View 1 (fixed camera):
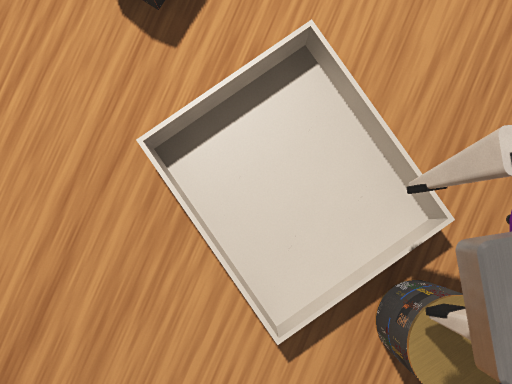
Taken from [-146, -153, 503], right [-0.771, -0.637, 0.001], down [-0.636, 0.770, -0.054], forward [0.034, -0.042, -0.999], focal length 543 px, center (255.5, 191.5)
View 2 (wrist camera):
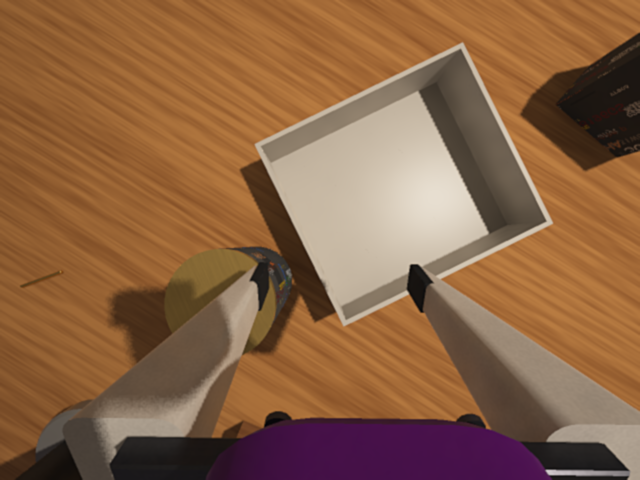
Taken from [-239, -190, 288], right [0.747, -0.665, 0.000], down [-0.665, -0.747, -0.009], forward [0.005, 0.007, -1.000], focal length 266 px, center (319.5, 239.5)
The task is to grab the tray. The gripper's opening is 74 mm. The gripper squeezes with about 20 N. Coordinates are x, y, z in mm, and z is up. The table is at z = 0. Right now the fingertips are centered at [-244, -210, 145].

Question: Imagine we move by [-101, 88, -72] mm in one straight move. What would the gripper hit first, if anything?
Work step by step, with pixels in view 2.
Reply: Path of the gripper's tip: [338, 276] to [166, 266]
Height above the table: 145 mm to 73 mm
After 70 mm, a finger hits the can at [185, 279].
Answer: The can

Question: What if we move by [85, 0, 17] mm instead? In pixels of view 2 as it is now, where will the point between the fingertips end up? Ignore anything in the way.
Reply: [476, 160]

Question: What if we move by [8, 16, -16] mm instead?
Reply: [327, 243]

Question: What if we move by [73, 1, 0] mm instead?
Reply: [438, 183]

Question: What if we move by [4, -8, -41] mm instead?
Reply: [346, 272]

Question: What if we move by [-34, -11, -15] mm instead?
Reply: [305, 325]

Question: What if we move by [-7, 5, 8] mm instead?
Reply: [322, 280]

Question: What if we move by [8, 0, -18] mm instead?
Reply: [346, 263]

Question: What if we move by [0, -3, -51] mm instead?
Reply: [336, 270]
